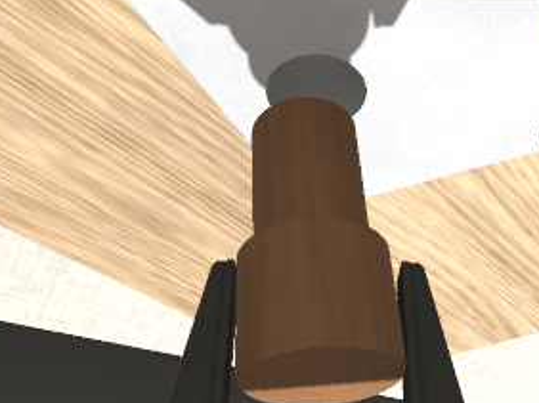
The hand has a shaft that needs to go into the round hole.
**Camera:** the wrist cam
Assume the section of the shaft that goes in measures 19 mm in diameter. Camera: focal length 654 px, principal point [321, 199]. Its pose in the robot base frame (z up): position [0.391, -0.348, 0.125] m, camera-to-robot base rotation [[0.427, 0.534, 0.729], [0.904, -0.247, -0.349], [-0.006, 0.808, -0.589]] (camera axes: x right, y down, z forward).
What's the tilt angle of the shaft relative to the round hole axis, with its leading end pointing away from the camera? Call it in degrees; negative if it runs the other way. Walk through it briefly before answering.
Leading end at [303, 126]
30 mm back along its center line: [313, 268]
If it were straight, that would be at [298, 267]
The difference has a component of 0.8 px further from the camera
At about 3.18 px/mm, that's 0.8 / 3.18 = 0.3 mm
Its rear end leans asin(0.3 / 30) = 1° that way, so its leading end points nearer to the camera
Answer: -1

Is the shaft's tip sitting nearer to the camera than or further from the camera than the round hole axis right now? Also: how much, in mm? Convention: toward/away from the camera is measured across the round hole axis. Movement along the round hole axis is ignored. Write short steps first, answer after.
Leading end at [303, 126], round hole at [316, 93]
Gap along the axis ≈ 11.1 mm
Pushed straight in, it lands at [304, 84]
Its miss has a component of 8.5 px nearer to the camera
Scale that way ≈ 3.69 px/mm
Offset = 8.5 / 3.69 = 2.3 mm
Answer: Nearer, 2.3 mm

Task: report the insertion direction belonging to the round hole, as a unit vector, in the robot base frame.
[0.00, 0.00, -1.00]

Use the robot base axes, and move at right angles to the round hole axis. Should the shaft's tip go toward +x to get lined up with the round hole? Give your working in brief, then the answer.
Move to the right ≈ 2.3 mm, along [0.45, 0.89, 0.00]
Move further from the camera ≈ 2.3 mm, along [0.89, -0.45, 0.00]
x: 2.3 × 0.45 + 2.3 × 0.89 = 3.1 mm
Answer: Yes

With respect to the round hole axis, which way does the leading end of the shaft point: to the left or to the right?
Left

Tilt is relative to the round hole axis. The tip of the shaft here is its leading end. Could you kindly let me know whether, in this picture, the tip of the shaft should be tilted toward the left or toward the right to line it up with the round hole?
The tip should be tilted toward the right.

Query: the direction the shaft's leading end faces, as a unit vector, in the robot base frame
[-0.04, -0.07, -1.00]

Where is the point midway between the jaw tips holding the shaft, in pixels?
[317, 270]

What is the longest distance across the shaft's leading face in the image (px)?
83 px

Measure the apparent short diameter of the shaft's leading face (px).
56 px

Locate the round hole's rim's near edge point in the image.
[317, 54]

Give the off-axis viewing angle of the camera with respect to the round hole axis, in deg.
45 degrees

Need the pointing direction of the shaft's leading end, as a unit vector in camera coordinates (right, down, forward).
[-0.07, -0.81, 0.58]

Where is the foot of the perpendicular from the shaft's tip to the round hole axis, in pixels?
[315, 135]
